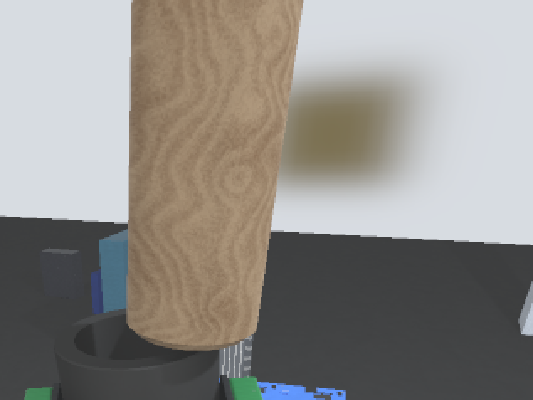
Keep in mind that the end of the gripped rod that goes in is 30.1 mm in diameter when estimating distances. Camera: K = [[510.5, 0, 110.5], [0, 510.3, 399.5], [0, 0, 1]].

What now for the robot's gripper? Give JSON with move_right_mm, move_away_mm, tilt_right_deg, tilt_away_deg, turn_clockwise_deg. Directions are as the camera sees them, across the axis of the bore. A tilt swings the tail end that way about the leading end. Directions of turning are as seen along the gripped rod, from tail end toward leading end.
{"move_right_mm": -13.2, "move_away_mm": 3.4, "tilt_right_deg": -6, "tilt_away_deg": -1, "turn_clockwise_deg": 0}
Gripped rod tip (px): [190, 329]
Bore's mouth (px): [135, 333]
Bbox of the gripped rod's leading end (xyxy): [135, 311, 246, 350]
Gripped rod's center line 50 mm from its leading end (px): [209, 80]
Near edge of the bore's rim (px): [133, 359]
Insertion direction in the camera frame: [0.10, 0.87, 0.48]
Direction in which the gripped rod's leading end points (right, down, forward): [0.00, 0.88, 0.47]
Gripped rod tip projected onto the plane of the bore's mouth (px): [190, 334]
